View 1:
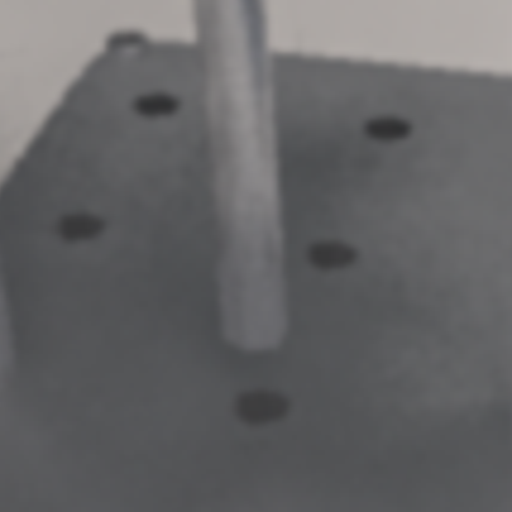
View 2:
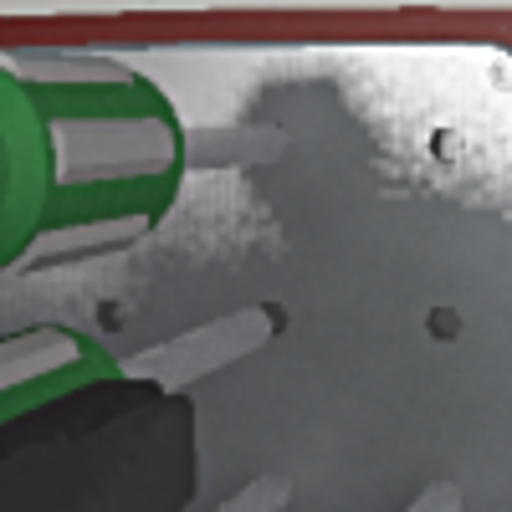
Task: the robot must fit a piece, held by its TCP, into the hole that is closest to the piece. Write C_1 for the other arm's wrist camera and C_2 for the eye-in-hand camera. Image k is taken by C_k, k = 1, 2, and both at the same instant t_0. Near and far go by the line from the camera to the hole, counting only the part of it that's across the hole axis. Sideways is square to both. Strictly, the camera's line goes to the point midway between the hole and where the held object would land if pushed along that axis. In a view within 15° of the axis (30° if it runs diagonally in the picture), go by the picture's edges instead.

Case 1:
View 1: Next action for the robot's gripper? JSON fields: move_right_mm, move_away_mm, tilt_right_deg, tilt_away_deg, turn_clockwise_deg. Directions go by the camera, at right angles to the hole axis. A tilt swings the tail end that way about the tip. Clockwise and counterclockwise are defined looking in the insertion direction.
{"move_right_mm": 0.0, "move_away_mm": 0.0, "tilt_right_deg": 0, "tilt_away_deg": 0, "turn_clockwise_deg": 0}
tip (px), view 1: [255, 336]
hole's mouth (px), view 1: [260, 406]
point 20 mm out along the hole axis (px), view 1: [249, 240]
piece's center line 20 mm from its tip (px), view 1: [242, 160]
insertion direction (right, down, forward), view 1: [-0.02, 0.75, 0.66]
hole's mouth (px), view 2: [271, 319]
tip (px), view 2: [255, 326]
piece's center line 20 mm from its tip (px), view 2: [215, 344]
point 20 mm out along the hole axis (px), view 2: [233, 335]
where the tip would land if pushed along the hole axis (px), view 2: [271, 319]
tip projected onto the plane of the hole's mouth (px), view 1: [260, 406]
